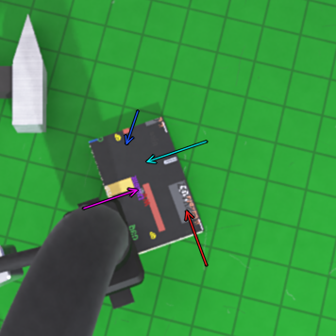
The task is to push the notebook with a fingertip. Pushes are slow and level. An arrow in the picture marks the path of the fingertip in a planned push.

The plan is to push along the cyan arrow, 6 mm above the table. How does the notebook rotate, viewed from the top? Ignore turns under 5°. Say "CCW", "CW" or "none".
CCW
